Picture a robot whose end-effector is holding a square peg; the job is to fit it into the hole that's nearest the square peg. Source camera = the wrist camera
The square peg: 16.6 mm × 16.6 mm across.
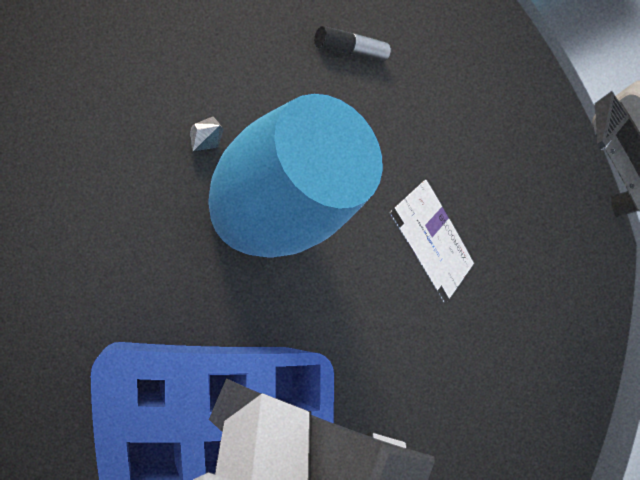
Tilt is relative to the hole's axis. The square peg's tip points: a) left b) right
a
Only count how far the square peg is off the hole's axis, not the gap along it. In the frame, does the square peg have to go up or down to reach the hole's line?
It has to go down in the frame.
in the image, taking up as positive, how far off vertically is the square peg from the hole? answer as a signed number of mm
+1.1 mm
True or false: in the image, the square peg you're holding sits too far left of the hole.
True
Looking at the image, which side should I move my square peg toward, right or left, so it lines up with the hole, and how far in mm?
Right, 4.4 mm
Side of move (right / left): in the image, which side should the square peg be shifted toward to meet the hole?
Right
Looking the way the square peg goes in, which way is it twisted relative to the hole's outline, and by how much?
Clockwise, 25°
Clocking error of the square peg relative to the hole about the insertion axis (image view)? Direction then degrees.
CW 25 deg
